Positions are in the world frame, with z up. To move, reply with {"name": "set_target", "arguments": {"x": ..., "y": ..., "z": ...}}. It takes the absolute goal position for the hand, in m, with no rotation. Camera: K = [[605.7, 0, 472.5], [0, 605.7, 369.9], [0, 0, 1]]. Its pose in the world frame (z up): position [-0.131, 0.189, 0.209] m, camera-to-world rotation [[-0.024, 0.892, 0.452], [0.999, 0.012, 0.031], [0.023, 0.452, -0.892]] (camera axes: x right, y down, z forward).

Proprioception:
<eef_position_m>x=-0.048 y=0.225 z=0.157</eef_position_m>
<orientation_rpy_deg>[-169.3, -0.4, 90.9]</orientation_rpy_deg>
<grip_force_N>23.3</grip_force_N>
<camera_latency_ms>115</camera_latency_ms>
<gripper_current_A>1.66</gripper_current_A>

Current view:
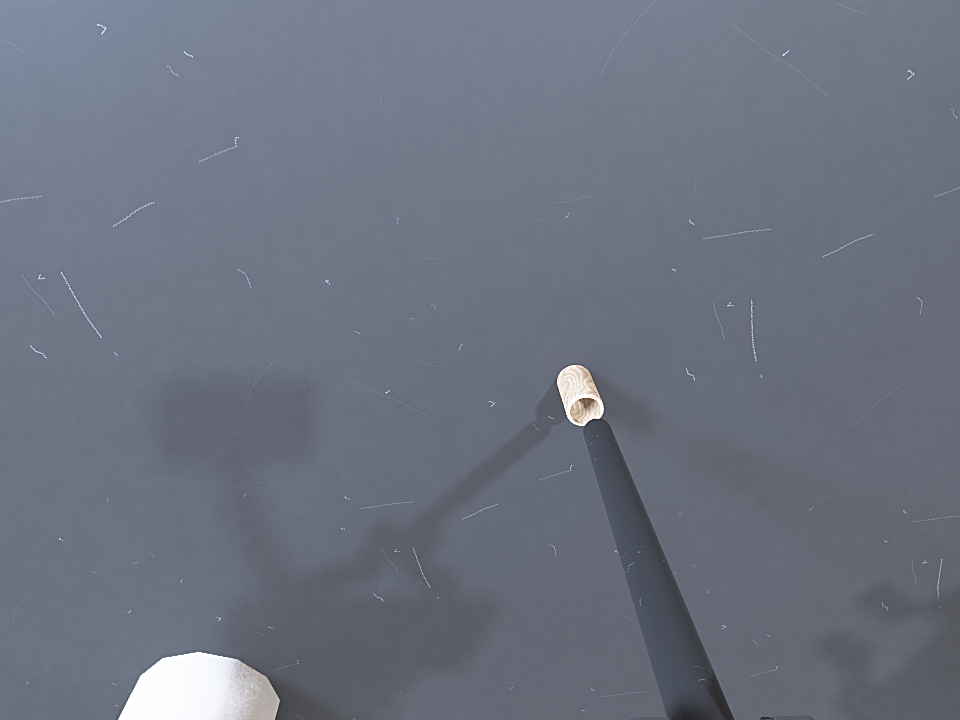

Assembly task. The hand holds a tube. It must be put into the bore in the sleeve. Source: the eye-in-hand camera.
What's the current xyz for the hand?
x=-0.048 y=0.225 z=0.157

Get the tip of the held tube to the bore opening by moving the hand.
{"name": "set_target", "arguments": {"x": -0.046, "y": 0.224, "z": 0.141}}

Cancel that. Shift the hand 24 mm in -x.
{"name": "set_target", "arguments": {"x": -0.072, "y": 0.225, "z": 0.157}}
